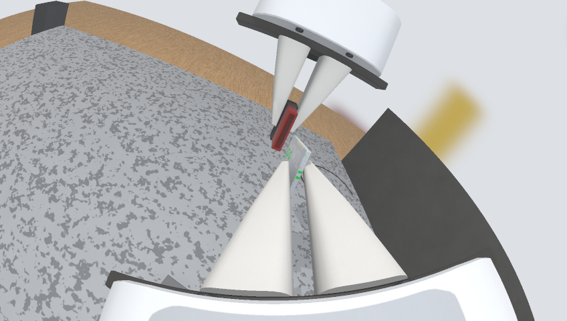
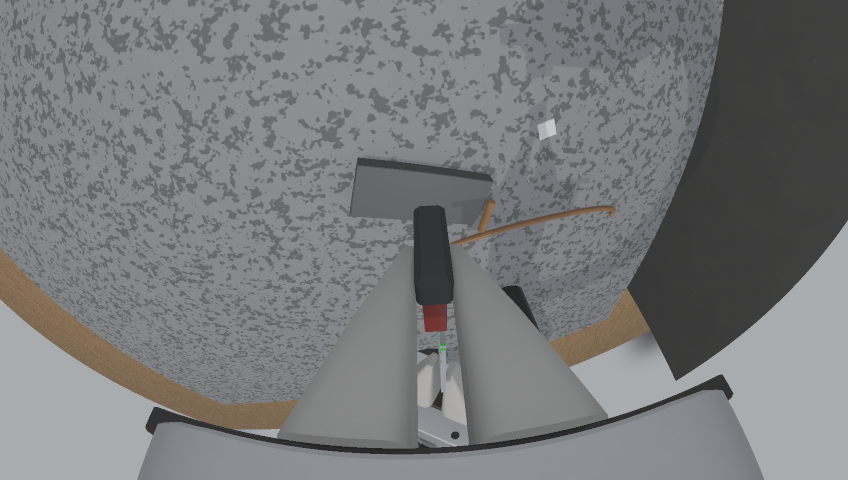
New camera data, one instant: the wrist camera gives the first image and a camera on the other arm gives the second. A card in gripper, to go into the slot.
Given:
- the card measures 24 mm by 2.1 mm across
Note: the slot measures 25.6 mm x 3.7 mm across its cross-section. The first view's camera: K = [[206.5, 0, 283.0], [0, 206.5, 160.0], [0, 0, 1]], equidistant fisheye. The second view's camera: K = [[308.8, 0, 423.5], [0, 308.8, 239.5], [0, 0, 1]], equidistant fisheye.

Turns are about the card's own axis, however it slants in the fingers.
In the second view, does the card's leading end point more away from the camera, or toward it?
toward
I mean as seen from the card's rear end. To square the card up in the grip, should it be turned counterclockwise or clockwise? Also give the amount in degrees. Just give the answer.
counterclockwise, 27°
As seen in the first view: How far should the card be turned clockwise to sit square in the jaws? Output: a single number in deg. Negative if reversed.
-27
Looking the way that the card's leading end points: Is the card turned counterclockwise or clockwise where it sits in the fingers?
clockwise
